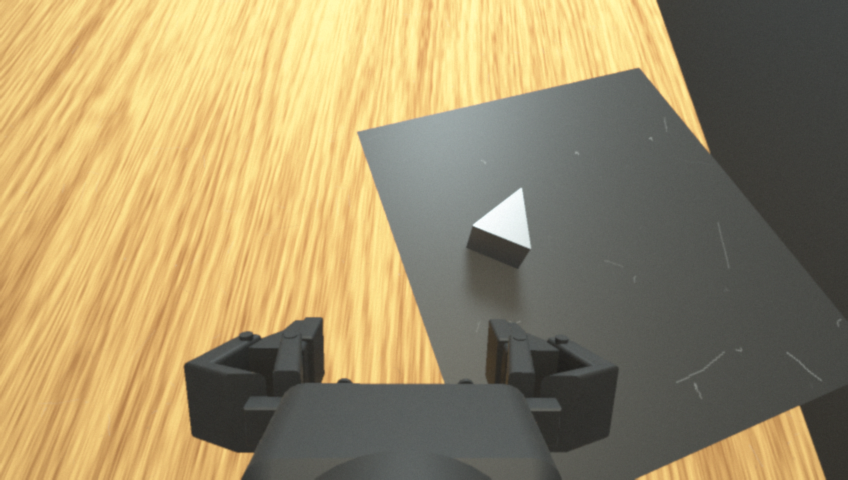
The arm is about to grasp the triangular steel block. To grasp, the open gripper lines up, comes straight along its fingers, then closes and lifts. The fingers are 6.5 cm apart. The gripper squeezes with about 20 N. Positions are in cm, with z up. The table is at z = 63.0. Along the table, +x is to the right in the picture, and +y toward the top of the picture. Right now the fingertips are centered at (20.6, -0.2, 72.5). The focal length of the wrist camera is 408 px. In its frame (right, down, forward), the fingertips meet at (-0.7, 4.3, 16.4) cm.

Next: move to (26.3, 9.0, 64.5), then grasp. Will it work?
Yes

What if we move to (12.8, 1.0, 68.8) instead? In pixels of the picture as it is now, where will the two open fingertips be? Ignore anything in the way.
(178, 336) and (313, 337)

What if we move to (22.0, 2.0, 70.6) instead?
(366, 307) and (504, 309)

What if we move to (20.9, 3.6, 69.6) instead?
(348, 283) and (476, 285)

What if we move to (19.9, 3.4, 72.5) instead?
(315, 262) and (463, 264)

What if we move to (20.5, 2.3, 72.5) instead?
(328, 286) and (480, 288)

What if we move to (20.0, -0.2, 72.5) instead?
(309, 346) and (472, 347)

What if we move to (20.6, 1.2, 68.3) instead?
(341, 337) and (469, 338)
